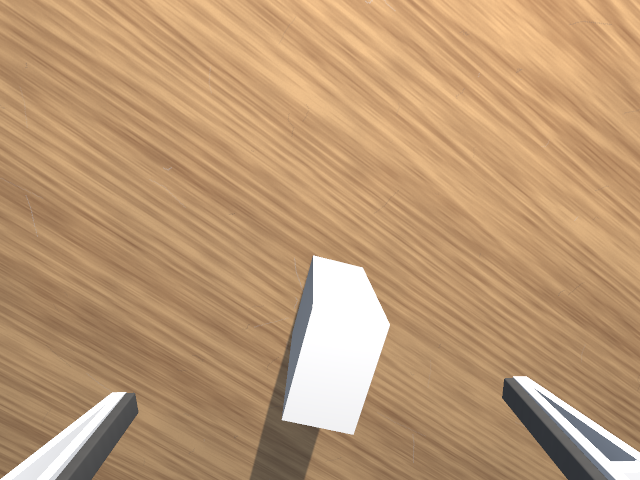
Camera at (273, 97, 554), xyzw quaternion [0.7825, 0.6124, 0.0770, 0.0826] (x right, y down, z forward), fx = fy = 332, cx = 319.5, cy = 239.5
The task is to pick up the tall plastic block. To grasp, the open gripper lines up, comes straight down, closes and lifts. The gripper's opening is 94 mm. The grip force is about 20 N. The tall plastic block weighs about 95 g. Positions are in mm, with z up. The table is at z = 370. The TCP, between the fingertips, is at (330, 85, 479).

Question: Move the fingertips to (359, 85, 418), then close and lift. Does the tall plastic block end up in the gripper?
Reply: Yes

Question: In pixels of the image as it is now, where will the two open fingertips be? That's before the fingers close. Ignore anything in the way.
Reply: (231, 362) and (437, 355)

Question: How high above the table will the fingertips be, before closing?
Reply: 48 mm

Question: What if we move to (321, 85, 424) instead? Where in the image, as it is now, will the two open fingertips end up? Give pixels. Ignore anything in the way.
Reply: (199, 289) and (425, 281)

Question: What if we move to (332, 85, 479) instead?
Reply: (141, 410) and (503, 395)
